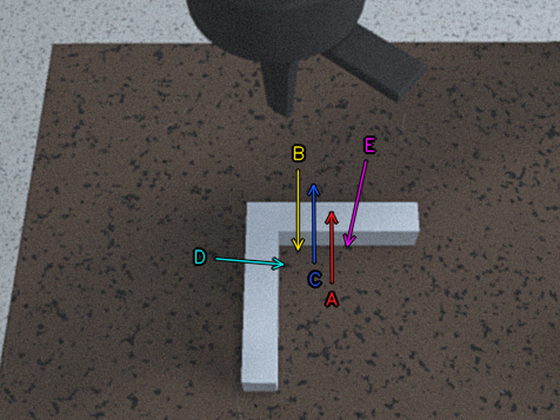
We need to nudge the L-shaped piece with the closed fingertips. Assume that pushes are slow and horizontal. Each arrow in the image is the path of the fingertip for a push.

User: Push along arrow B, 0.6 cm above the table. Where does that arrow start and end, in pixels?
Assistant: From [298, 170] to [298, 249]

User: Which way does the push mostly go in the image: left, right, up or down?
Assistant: down

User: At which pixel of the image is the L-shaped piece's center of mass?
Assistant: [299, 262]

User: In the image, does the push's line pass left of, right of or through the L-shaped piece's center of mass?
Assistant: Through it

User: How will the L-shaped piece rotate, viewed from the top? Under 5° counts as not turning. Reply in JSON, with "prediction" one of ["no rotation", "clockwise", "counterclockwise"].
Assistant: {"prediction": "no rotation"}
